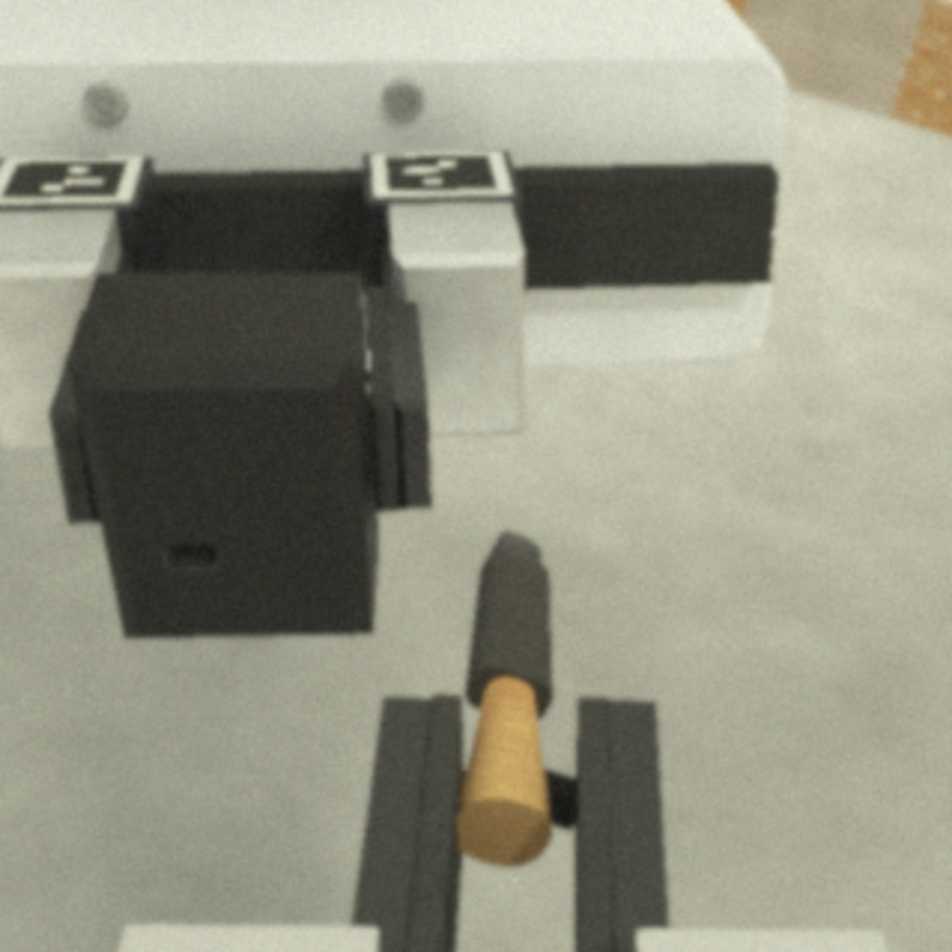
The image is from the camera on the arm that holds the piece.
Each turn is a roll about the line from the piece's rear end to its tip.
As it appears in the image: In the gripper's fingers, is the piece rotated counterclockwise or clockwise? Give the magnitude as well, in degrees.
clockwise, 23.0°

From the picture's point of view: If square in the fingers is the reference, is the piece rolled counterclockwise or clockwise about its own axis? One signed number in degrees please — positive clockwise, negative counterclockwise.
23.0
